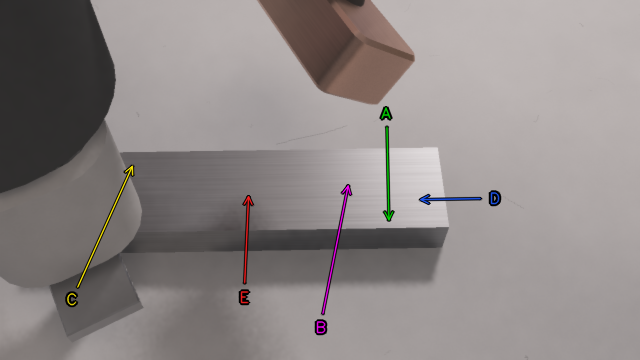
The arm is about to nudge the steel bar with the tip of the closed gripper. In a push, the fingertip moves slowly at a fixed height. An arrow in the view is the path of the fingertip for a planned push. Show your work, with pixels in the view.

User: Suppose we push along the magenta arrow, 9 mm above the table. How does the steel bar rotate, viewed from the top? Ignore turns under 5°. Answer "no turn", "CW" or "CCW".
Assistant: Center of mass: [248, 200]
Path: [322, 313] to [348, 185]
Looking along the push, its line passes 43 mm right of the center of mass.
Pushing on the right turns it counterclockwise.
Answer: CCW
